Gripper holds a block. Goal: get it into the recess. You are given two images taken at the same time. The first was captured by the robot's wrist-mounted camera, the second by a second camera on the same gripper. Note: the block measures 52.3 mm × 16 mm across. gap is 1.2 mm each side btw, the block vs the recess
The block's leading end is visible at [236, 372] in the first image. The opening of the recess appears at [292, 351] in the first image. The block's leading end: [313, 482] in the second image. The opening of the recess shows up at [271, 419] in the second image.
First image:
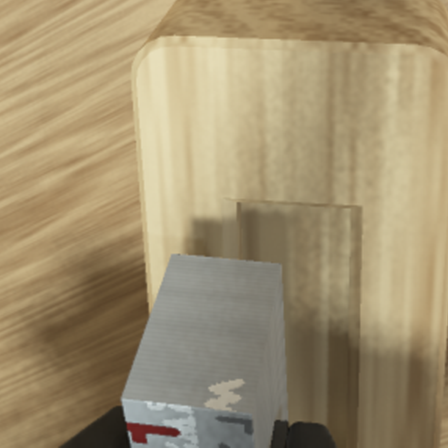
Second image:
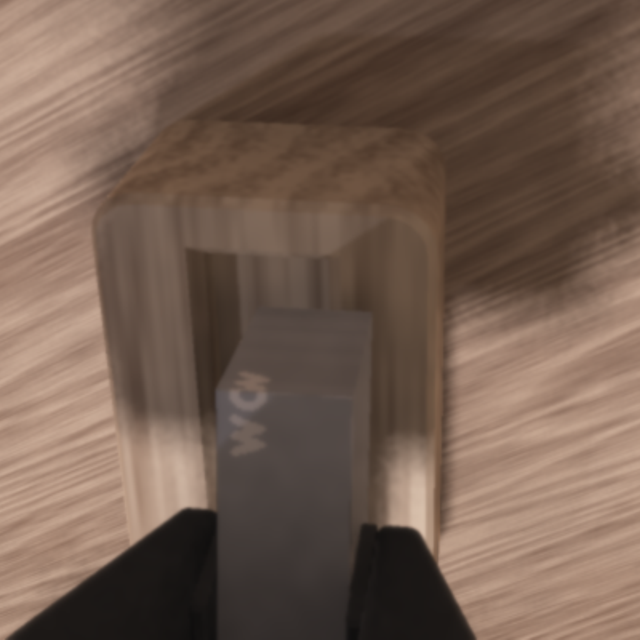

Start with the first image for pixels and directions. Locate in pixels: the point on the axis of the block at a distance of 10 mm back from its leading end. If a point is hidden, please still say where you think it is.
[222, 434]

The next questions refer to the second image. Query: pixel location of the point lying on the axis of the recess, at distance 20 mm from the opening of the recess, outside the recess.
[235, 530]

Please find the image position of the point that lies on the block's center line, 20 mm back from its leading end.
[286, 585]

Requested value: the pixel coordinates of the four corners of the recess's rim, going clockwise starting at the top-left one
[199, 259], [326, 266], [335, 561], [223, 552]

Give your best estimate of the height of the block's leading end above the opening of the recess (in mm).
8 mm

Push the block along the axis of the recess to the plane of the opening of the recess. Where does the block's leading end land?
[323, 438]

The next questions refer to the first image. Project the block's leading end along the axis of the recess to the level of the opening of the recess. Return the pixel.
[245, 334]

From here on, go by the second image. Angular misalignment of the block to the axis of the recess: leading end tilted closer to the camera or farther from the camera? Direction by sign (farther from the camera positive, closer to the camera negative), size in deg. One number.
11

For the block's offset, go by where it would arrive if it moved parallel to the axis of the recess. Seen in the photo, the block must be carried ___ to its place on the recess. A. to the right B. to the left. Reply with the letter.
B

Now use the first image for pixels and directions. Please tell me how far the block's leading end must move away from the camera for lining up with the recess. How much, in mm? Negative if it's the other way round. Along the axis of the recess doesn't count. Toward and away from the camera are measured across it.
2
